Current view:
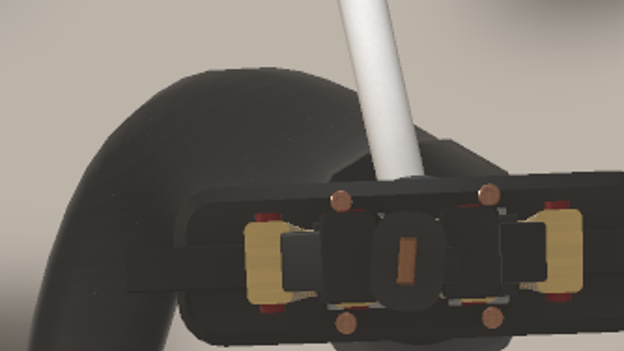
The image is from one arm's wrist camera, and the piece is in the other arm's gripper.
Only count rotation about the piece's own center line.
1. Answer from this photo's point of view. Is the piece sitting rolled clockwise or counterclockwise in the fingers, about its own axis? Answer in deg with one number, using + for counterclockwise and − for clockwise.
-6

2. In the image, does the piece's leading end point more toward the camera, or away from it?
toward
